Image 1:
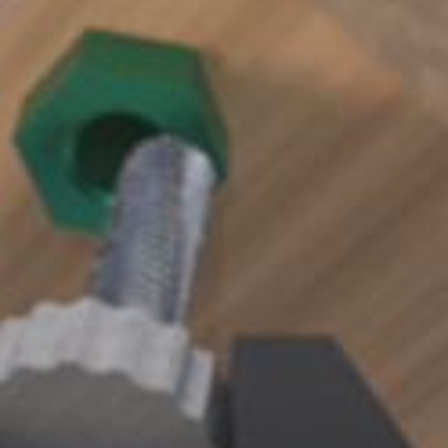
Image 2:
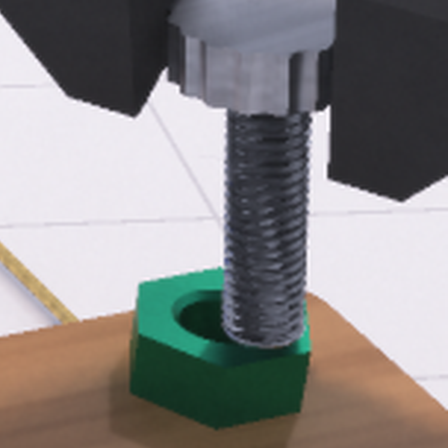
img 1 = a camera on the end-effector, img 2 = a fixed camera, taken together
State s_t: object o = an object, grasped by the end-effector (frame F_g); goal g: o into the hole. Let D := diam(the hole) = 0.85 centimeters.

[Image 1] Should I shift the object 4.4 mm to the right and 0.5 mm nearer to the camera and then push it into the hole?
Not yet. That move goes the wrong way. Swing the object's tail end 6° to the right and 3° nearer to the camera, pivoting on its tip. Move the object 4.4 mm to the left and 0.5 mm nearer to the camera. Then push it straight in.
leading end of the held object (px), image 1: [169, 174]
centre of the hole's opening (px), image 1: [120, 159]
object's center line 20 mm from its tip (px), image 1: [127, 323]
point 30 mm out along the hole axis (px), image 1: [83, 384]
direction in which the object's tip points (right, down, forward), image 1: [0.14, -0.59, 0.79]
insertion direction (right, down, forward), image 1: [0.04, -0.56, 0.83]
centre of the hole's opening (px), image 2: [223, 316]
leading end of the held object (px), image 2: [263, 328]
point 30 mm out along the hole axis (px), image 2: [264, 48]
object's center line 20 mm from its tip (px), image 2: [267, 151]
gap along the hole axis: 0.6 mm
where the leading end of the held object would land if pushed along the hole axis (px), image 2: [262, 333]
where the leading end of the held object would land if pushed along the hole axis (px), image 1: [170, 171]
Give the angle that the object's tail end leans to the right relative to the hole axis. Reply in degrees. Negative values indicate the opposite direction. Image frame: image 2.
-6
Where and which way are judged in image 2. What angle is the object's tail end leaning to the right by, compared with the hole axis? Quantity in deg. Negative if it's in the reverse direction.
-6
